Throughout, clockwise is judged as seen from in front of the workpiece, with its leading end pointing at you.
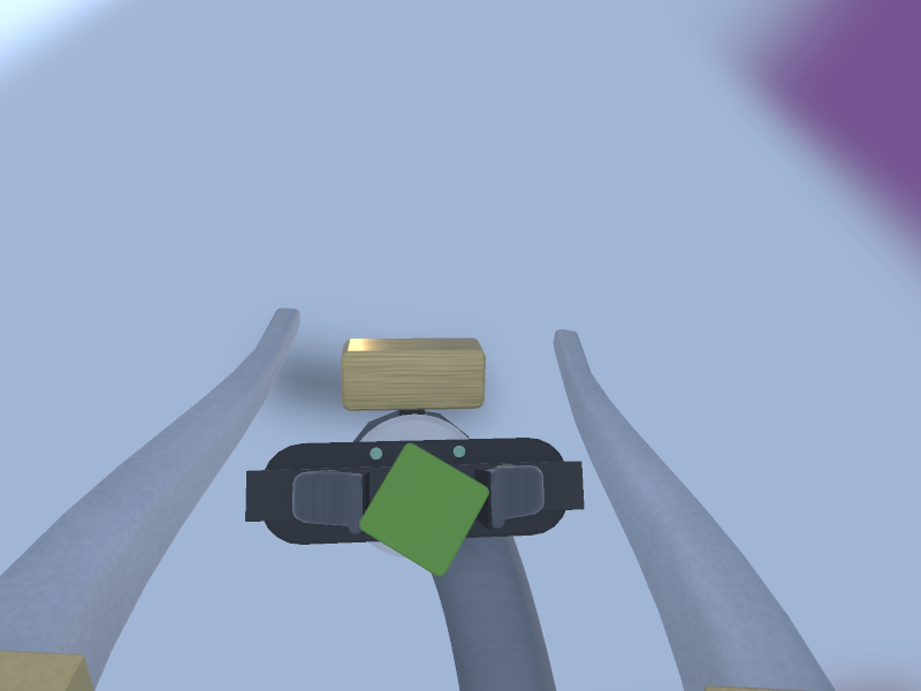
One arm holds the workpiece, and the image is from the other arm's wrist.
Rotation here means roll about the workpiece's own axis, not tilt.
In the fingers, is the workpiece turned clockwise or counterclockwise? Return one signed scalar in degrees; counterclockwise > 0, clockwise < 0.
-32.0
